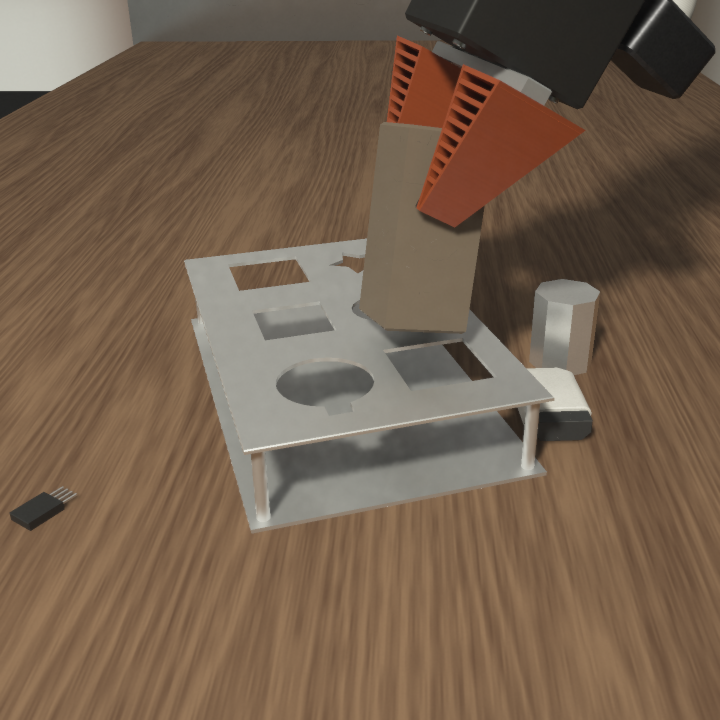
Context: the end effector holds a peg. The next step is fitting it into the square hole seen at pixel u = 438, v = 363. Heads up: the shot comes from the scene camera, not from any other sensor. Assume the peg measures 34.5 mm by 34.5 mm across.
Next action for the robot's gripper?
Swing the peg's top 6° to the left and 14° nearer to the camera, pivoting on its tip. Move the peg 11 mm to the right and 19 mm nearer to the camera. Then guide it straight in.
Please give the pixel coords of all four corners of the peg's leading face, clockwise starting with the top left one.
(362, 311), (432, 315), (461, 333), (386, 330)
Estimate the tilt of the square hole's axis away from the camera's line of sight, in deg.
62°
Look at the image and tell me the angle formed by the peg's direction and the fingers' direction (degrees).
21°
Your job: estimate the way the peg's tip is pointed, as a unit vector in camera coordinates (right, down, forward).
[-0.11, 0.96, 0.26]
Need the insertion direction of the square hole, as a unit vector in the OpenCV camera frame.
[0.01, 0.88, 0.48]
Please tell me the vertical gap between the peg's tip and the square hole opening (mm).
8 mm
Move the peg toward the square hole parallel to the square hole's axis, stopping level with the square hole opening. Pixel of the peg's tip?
(410, 340)
